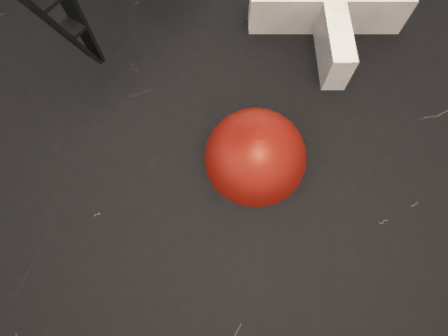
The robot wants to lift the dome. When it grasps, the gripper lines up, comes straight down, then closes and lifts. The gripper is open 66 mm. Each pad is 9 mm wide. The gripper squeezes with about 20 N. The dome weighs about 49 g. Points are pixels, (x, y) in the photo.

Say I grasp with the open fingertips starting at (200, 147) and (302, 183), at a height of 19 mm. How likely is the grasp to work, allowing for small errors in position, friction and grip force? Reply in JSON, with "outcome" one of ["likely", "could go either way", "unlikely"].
{"outcome": "could go either way"}
